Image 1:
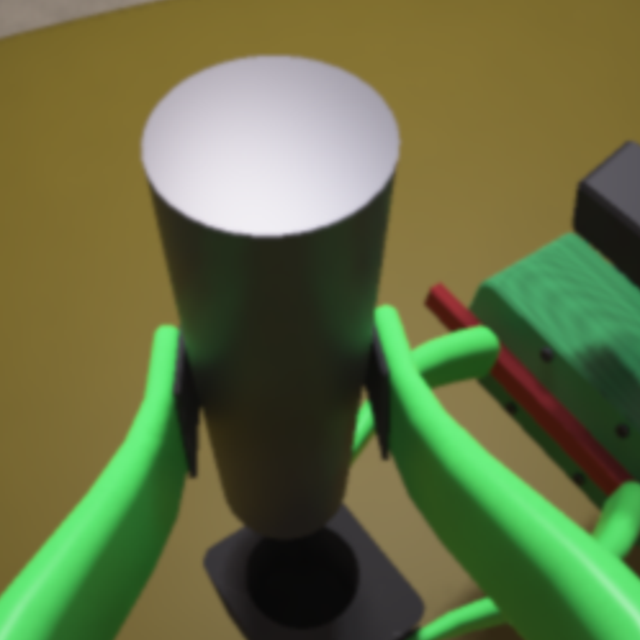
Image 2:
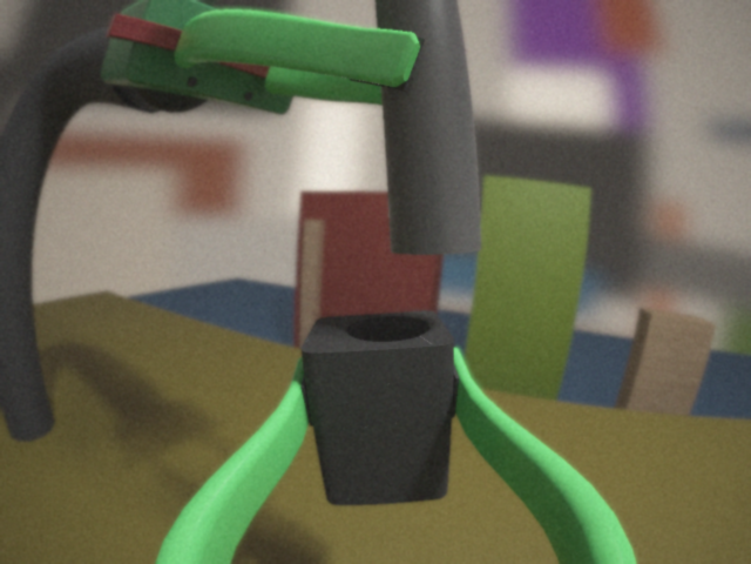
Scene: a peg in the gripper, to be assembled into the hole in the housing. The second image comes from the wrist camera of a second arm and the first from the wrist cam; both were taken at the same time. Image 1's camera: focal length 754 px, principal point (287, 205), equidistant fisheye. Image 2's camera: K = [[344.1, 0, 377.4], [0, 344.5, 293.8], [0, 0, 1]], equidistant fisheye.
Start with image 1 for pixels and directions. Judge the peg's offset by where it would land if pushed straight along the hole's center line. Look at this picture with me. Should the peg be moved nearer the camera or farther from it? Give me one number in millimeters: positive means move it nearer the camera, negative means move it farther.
+16 mm

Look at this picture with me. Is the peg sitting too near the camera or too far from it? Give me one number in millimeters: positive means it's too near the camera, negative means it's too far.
-16 mm

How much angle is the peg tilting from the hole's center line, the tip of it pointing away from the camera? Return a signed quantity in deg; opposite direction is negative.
0

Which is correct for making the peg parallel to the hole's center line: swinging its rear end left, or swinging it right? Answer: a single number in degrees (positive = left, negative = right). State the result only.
0
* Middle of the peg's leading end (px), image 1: (284, 480)
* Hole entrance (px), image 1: (302, 574)
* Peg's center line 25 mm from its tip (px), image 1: (282, 433)
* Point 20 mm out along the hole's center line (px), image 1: (303, 554)
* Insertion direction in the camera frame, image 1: [0.01, 0.66, 0.75]
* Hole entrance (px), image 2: (388, 327)
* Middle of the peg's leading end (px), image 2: (435, 249)
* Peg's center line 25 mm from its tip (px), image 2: (431, 164)
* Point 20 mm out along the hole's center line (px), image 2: (385, 264)
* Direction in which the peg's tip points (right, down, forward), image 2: [0.06, 0.98, 0.21]
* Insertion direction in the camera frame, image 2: [0.06, 0.98, 0.21]
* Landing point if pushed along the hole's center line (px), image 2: (437, 329)
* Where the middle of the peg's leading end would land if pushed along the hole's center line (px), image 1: (286, 514)
